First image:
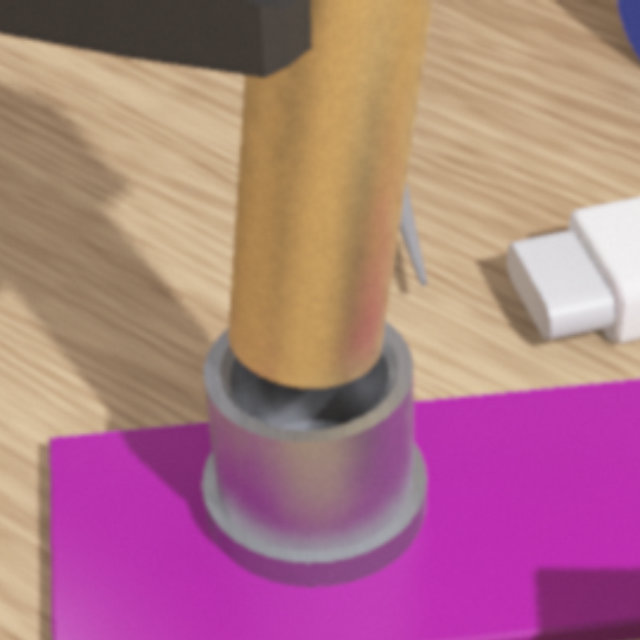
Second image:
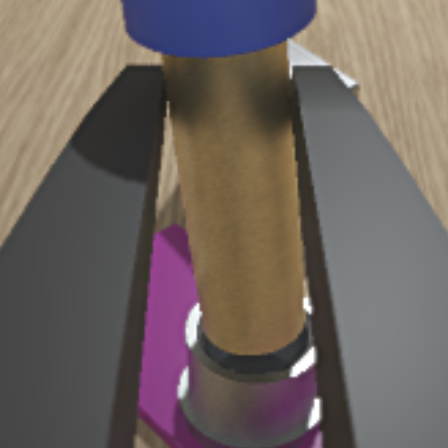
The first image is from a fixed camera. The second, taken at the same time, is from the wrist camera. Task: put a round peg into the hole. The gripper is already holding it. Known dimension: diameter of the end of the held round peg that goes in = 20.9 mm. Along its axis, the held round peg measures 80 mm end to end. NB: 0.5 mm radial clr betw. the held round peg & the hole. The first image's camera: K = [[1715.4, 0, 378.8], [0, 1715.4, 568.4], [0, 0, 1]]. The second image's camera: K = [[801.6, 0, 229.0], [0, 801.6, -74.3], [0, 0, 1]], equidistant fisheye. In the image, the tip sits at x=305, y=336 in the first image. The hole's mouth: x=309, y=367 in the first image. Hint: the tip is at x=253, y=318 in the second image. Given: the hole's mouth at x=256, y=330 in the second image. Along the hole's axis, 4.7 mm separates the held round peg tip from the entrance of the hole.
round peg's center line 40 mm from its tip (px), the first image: x=333, y=73
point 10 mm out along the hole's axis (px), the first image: x=306, y=312
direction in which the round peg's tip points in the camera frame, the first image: [-0.11, 0.68, 0.72]
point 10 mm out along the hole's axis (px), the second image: x=257, y=298
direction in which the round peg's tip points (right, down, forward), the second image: [0.09, 0.95, 0.28]
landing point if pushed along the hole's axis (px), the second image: x=253, y=333
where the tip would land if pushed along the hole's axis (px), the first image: x=306, y=362

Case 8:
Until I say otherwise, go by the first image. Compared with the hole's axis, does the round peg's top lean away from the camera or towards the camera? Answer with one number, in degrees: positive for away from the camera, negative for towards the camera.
+2

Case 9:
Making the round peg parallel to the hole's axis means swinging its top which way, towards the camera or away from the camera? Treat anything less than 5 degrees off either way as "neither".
neither

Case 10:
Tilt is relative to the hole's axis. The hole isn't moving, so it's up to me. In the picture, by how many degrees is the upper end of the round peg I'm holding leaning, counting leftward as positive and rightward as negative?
-7°

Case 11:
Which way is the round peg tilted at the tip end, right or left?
Left

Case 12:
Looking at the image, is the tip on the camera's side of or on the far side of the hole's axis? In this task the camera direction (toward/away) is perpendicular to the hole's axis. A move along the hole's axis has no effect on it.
far side

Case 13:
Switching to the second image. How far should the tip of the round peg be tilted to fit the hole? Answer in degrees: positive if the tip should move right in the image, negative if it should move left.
-6°

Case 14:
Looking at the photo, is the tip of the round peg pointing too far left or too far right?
It's pointing too far right.
